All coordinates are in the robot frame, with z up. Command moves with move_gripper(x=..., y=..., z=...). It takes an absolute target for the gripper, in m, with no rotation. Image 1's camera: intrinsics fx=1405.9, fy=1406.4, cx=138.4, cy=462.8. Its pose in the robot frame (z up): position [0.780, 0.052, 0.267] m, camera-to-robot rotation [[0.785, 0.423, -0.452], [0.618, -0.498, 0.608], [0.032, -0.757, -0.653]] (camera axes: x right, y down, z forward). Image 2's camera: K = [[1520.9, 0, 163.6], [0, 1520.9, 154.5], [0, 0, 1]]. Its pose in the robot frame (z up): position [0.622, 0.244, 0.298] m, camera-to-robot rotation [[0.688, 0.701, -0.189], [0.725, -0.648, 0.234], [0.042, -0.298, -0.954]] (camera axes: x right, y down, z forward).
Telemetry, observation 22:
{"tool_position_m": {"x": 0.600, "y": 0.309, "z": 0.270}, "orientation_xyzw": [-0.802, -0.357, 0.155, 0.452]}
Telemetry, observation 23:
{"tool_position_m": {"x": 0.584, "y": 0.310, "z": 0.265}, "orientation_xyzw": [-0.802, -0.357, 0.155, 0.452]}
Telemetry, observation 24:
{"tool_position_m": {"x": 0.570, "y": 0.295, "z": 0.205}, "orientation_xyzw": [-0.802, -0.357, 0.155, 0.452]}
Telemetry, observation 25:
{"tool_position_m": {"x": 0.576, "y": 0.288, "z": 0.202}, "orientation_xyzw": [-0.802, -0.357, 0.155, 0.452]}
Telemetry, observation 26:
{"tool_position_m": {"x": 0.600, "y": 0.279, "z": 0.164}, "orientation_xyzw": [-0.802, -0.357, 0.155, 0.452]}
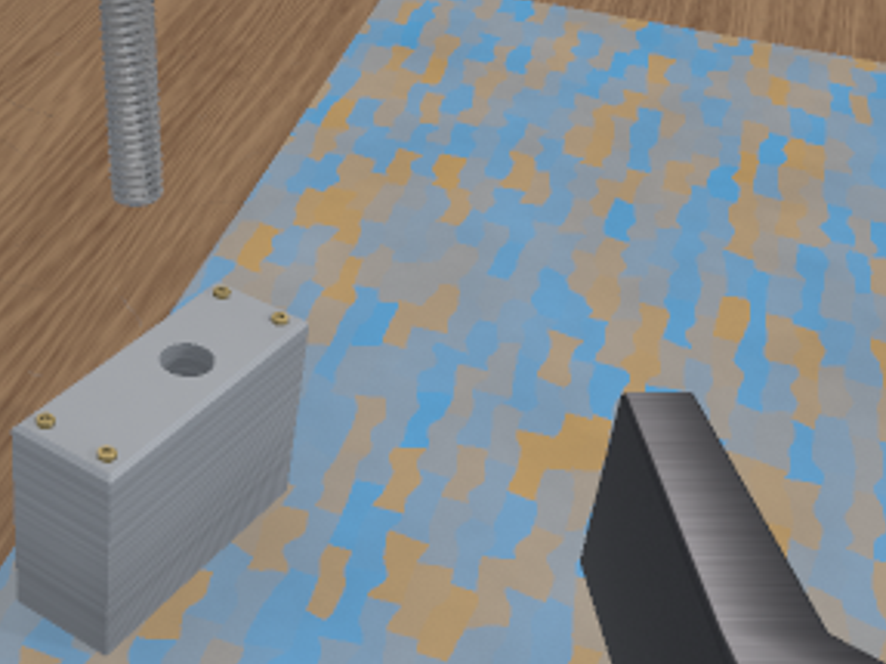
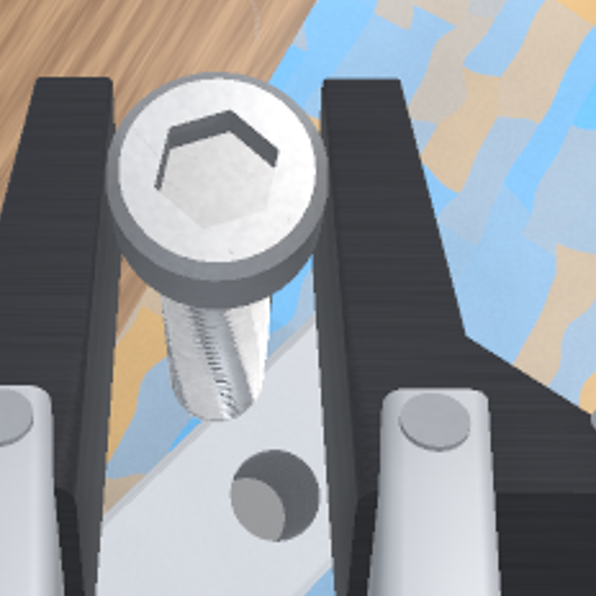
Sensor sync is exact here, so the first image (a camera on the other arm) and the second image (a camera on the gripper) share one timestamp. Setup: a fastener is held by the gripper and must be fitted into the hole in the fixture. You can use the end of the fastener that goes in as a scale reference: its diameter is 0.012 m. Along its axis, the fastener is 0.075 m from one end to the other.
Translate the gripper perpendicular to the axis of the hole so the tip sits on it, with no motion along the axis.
move_gripper(x=0.616, y=0.280, z=0.164)
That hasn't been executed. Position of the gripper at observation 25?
{"x": 0.576, "y": 0.288, "z": 0.202}
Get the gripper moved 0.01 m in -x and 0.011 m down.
move_gripper(x=0.590, y=0.279, z=0.153)
